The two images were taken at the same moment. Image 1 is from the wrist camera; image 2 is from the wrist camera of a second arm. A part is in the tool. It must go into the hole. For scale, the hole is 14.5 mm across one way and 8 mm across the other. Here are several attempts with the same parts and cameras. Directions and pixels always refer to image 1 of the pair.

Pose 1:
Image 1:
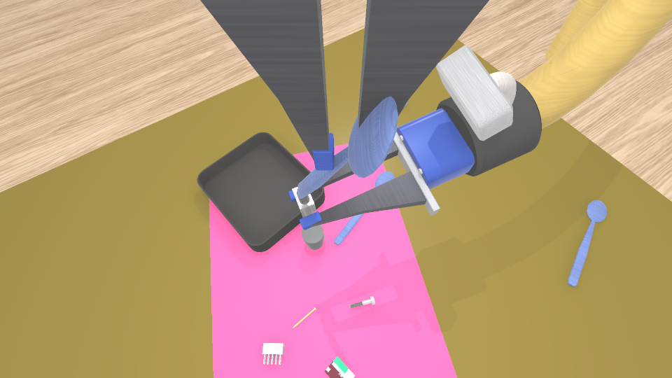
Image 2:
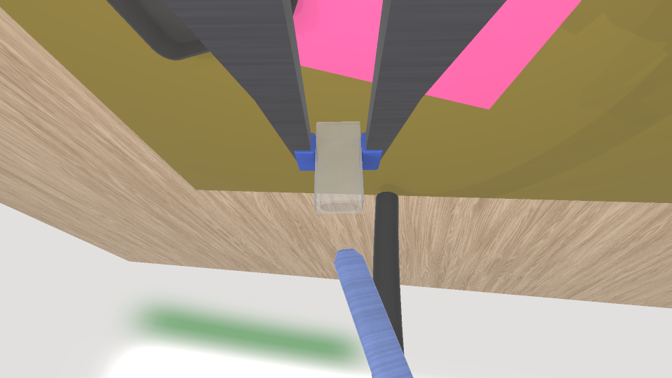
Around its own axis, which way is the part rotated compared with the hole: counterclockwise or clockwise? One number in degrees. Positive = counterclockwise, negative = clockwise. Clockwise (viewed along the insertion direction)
-23.7

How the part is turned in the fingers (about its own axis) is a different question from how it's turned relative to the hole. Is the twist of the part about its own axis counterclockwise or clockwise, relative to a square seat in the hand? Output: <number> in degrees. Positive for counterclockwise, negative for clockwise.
-1.8

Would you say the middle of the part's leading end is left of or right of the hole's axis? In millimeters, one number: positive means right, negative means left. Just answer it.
-1

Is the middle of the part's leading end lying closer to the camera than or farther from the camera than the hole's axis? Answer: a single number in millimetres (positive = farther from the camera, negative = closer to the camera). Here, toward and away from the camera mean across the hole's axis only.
-2
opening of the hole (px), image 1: [303, 196]
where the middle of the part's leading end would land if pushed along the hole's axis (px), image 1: [302, 199]
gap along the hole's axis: 17 mm

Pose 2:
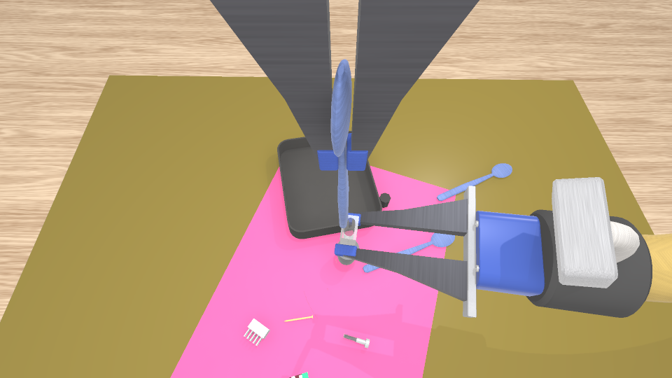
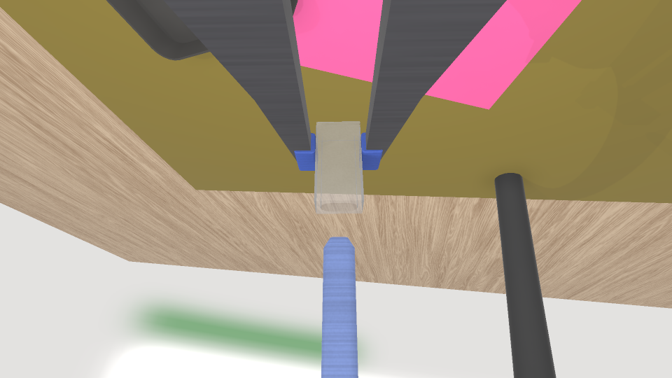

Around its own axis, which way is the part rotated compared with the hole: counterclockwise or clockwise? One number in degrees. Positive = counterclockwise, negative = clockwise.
-0.5

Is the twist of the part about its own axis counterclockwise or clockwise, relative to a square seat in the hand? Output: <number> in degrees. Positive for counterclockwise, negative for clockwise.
-8.3

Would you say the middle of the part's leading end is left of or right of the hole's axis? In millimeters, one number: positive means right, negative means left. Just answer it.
-5

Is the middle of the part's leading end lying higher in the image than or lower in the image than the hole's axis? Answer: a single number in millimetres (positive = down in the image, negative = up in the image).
-1
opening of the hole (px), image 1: [349, 226]
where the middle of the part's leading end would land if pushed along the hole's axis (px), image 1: [343, 225]
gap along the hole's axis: 11 mm

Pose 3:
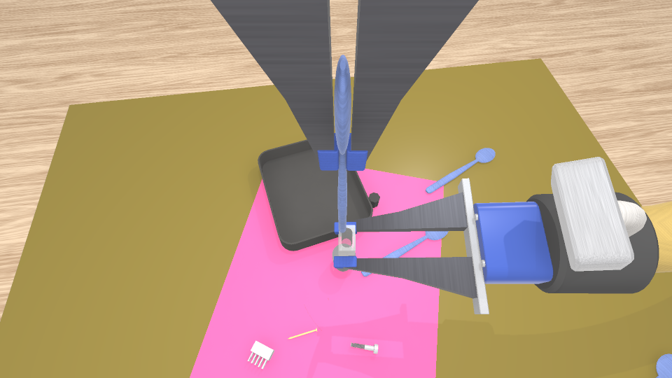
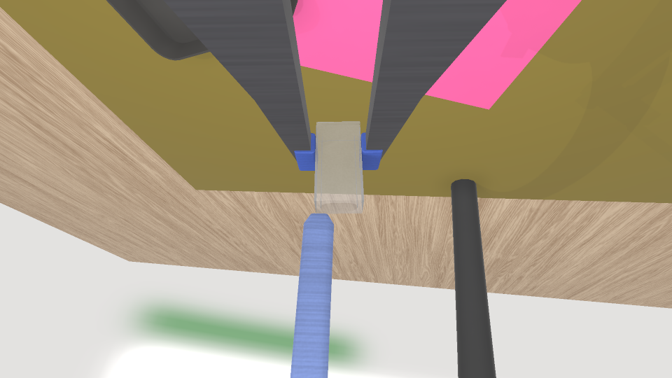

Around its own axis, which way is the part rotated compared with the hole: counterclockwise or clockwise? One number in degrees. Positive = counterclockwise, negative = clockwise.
0.0

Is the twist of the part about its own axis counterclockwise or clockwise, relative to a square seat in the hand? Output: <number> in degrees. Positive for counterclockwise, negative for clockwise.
0.0

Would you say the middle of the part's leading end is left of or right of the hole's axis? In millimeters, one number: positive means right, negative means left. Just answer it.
-3

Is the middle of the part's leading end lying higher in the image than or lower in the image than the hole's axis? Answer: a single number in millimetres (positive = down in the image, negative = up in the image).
-8
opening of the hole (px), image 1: [347, 237]
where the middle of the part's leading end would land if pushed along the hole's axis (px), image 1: [342, 227]
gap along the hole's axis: 2 mm
